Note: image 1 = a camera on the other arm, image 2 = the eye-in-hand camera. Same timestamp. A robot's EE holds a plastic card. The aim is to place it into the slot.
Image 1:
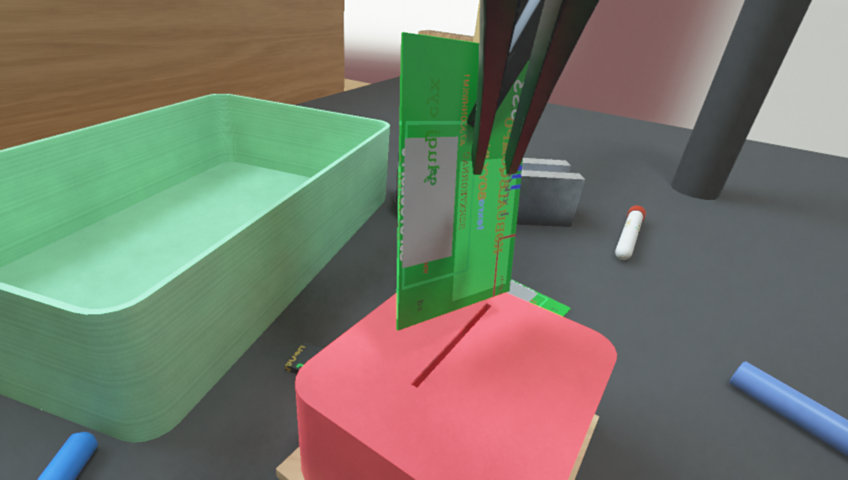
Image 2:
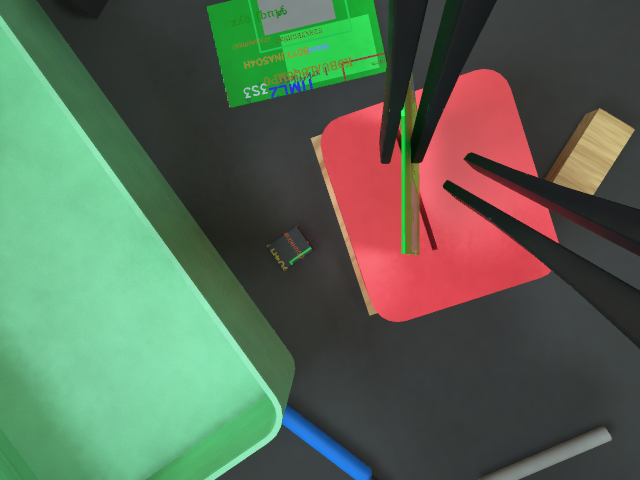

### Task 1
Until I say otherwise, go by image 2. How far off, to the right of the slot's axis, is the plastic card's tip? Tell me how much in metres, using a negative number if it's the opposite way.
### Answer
-0.0014
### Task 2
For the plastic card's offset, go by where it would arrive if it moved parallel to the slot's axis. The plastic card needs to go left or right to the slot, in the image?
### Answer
Right
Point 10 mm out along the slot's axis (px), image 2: (420, 187)
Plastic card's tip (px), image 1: (458, 309)
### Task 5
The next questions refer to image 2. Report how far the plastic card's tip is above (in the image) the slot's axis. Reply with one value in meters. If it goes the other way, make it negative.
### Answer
-0.0004
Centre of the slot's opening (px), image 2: (416, 188)
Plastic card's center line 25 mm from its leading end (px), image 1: (462, 241)
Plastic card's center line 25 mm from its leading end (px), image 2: (415, 177)
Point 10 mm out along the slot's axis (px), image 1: (460, 318)
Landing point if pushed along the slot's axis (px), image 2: (412, 189)
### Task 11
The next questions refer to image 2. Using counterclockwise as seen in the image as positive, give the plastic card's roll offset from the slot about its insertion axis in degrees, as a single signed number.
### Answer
-18
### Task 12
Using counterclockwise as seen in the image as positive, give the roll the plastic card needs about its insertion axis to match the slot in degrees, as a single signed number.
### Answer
18
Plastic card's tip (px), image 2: (418, 187)
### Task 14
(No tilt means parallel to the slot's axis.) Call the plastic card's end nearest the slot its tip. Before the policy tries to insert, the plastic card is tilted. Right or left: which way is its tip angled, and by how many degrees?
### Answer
Right, 12 degrees
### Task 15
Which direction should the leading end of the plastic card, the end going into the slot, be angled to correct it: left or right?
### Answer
left
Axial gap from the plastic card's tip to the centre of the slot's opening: 0.0134 m
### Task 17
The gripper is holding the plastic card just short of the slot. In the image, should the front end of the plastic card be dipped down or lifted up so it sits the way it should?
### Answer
up
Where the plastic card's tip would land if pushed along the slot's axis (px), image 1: (453, 337)
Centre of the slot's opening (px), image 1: (456, 339)
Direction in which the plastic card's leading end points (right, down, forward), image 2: [0.24, 0.03, 0.97]
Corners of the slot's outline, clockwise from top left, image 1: (487, 303), (492, 305), (417, 386), (412, 383)
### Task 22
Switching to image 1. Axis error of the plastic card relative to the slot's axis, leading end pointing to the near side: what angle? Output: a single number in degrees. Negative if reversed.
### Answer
12
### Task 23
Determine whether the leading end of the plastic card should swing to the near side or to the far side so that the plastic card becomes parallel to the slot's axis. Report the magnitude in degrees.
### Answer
12° to the far side
